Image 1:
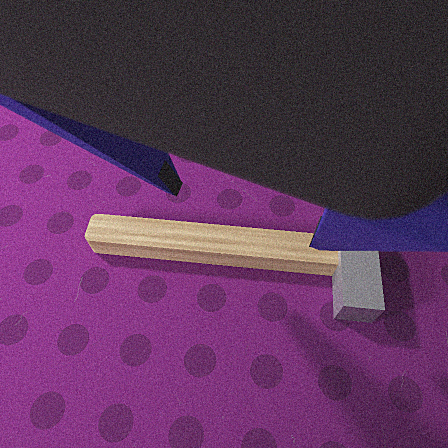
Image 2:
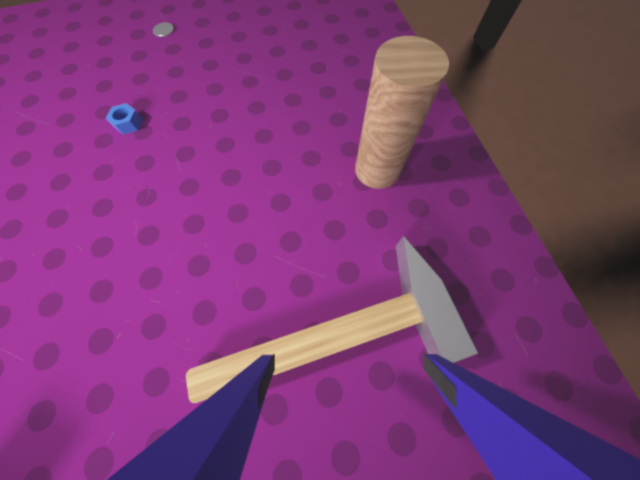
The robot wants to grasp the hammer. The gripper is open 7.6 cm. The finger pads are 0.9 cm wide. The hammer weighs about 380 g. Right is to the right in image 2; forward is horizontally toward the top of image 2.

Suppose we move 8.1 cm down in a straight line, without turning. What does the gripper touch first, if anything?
The hammer
